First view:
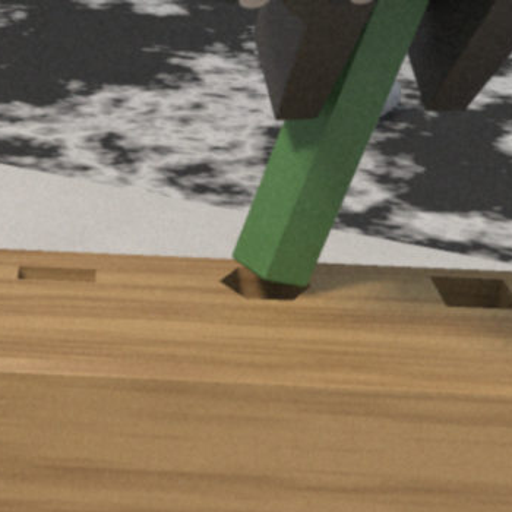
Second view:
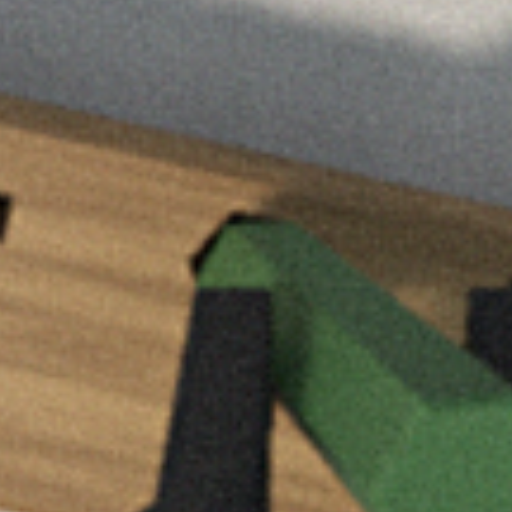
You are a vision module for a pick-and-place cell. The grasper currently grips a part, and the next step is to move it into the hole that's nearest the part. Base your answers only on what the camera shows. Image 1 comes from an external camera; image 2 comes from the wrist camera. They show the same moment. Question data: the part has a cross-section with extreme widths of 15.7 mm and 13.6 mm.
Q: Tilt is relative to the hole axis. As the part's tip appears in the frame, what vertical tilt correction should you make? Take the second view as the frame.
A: Tip tilted down
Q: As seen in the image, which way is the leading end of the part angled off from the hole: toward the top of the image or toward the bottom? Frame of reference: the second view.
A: top
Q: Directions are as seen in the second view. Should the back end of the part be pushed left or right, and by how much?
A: Left, 13°
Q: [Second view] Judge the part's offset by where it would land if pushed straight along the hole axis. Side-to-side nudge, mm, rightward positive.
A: -0.7 mm
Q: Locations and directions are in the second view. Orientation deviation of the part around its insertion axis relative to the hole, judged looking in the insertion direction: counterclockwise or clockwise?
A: counterclockwise
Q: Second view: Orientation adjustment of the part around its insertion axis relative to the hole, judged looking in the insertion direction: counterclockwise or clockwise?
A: clockwise
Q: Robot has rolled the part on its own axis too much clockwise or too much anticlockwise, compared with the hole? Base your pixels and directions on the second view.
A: anticlockwise
